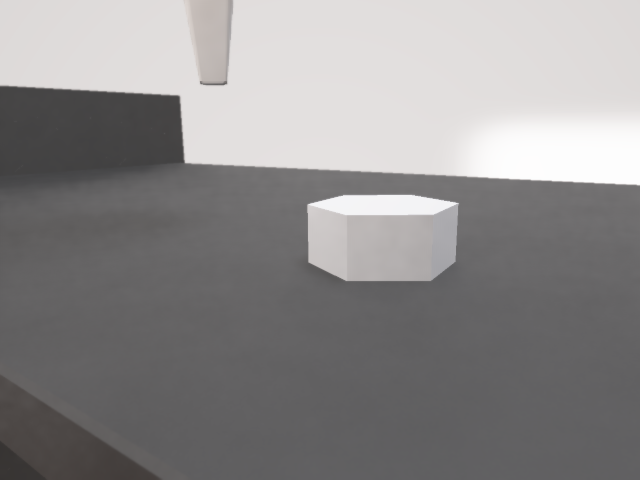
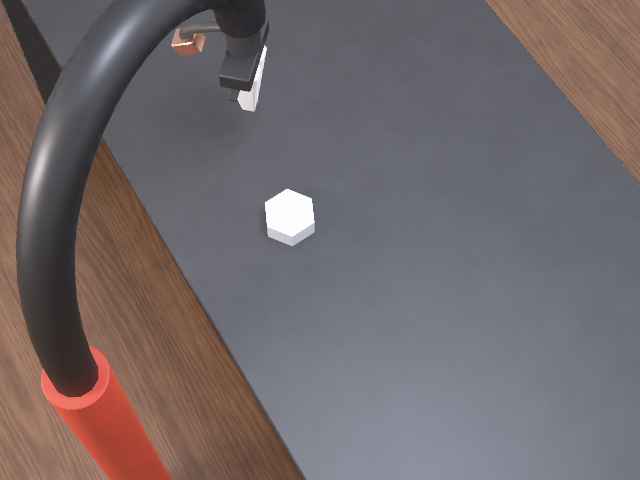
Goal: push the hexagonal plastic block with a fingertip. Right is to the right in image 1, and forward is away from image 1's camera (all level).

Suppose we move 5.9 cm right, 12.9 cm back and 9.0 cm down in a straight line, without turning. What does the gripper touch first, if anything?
Nothing
